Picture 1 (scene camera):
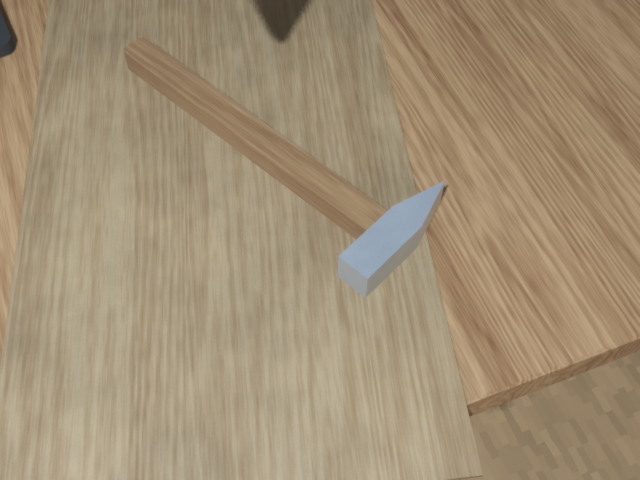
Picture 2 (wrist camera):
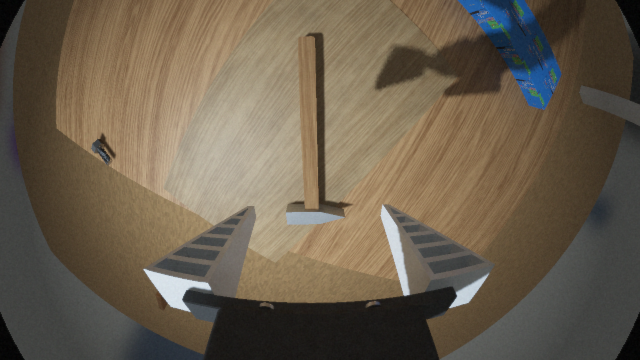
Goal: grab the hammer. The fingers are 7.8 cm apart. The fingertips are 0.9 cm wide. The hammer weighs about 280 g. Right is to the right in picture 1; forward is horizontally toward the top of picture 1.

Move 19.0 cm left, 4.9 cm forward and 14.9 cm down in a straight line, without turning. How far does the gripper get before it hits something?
All the way
